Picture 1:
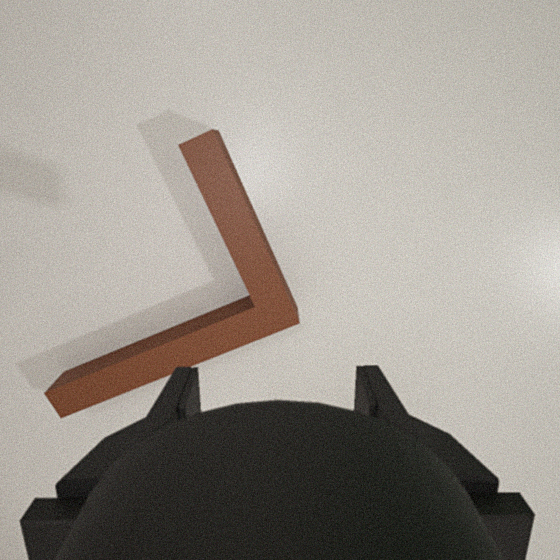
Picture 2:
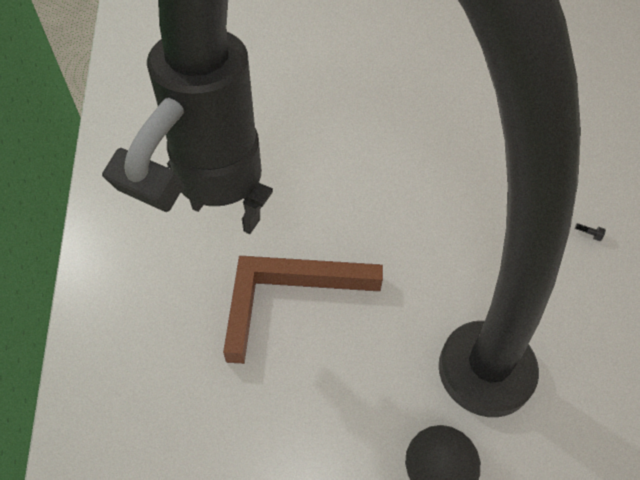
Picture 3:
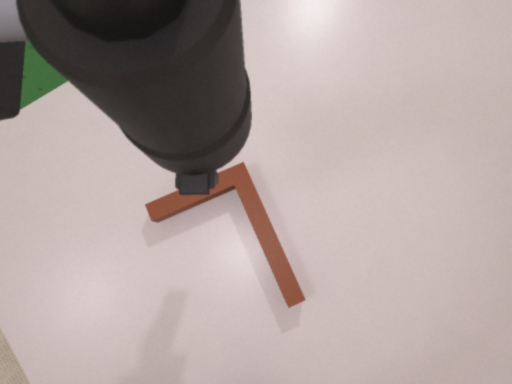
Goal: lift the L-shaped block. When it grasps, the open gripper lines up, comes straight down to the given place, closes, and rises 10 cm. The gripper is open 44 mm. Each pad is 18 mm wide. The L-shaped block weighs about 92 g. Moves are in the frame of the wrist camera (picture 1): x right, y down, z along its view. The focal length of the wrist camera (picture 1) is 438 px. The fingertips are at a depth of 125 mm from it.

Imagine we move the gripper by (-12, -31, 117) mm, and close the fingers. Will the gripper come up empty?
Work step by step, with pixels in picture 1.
Open fingertips: (216, 282) and (296, 281)
Their height above the table: 8 mm
Way in: clear.
The fingers overlap it by 16 mm from their tips.
Width at the pads: 26 mm
Once gripped, the pads press on it head-on.
Weight: about 92 g
Center of mass: (196, 303), 41 mm horizontally from the middle of where it's gripped
The pads can hold that.
Answer: No

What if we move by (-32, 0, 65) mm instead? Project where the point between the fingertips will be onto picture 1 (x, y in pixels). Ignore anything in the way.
(204, 354)

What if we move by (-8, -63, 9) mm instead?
(250, 179)

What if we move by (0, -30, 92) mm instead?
(278, 285)

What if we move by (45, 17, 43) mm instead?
(395, 407)
